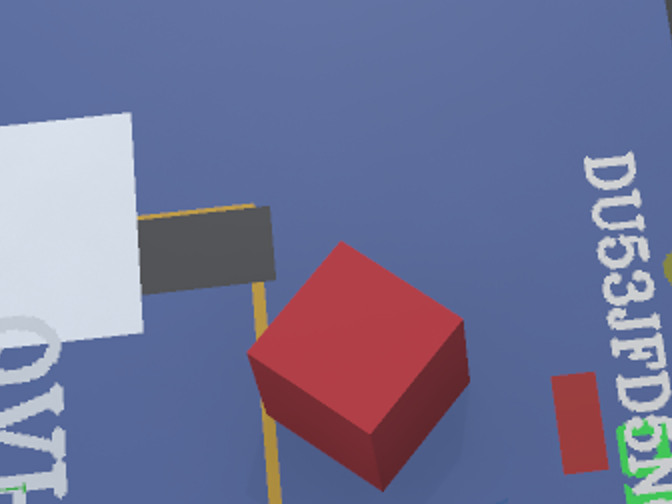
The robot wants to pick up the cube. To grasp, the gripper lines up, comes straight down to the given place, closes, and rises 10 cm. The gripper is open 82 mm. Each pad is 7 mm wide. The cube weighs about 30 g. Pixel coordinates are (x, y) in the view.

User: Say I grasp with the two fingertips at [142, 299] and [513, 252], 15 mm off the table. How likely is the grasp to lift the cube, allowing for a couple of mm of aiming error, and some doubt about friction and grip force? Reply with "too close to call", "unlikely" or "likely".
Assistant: unlikely
